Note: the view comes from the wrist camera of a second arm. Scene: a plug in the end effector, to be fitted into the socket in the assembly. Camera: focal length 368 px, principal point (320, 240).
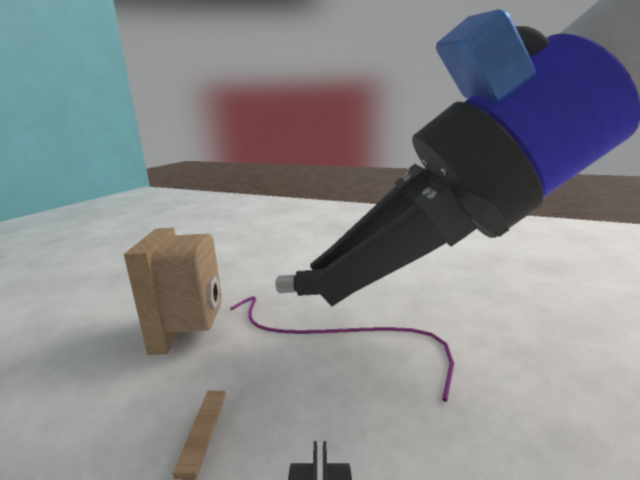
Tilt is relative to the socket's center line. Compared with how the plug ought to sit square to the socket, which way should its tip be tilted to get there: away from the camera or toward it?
Toward it

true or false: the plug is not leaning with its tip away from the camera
false

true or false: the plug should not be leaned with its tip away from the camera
true

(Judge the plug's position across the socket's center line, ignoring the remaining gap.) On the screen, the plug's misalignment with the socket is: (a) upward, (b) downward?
(a) upward

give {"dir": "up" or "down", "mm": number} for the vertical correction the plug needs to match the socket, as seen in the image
{"dir": "down", "mm": 3.1}

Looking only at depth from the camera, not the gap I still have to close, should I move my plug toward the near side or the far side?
Toward the far side.
